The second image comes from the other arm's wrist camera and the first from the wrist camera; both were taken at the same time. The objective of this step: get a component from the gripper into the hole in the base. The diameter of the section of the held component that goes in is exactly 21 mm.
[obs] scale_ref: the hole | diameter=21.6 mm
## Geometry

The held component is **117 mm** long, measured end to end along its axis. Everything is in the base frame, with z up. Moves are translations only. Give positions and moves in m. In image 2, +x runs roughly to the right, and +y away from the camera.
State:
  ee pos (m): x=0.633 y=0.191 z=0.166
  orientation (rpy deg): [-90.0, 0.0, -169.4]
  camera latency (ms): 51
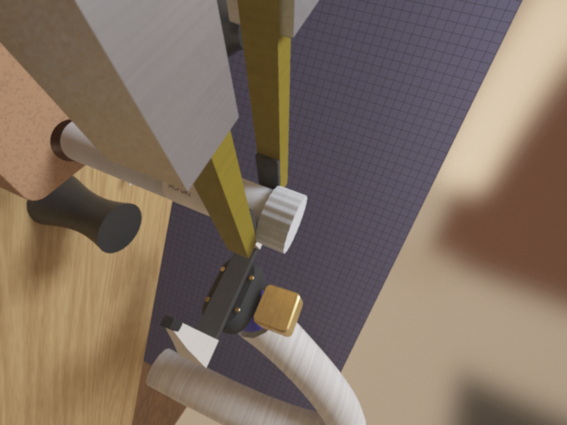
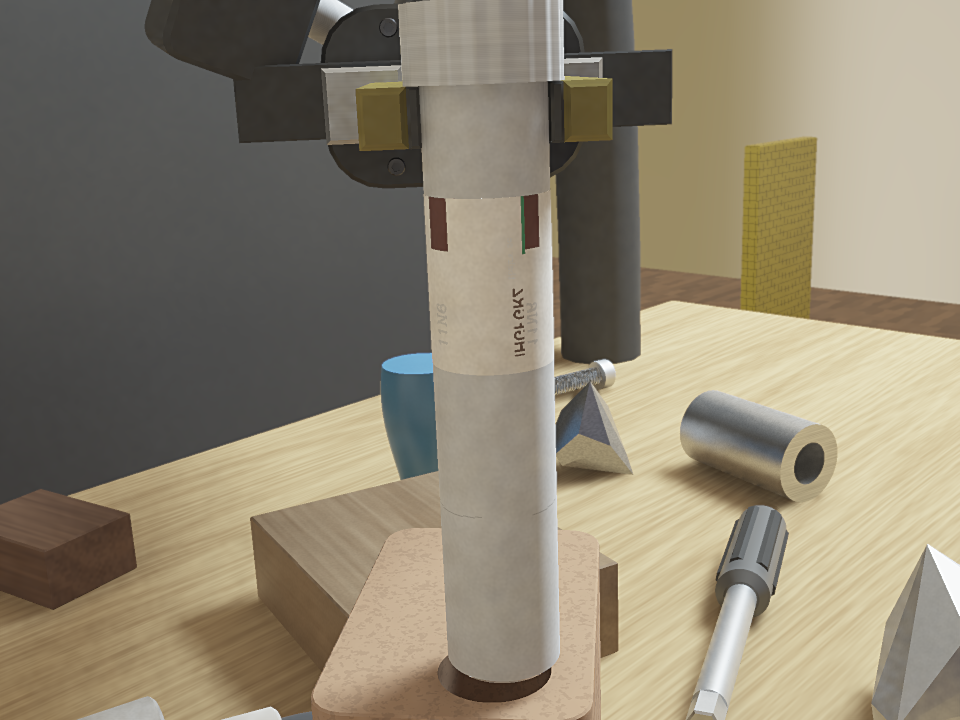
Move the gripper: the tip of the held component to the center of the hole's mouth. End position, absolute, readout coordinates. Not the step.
x=0.631 y=0.191 z=0.163
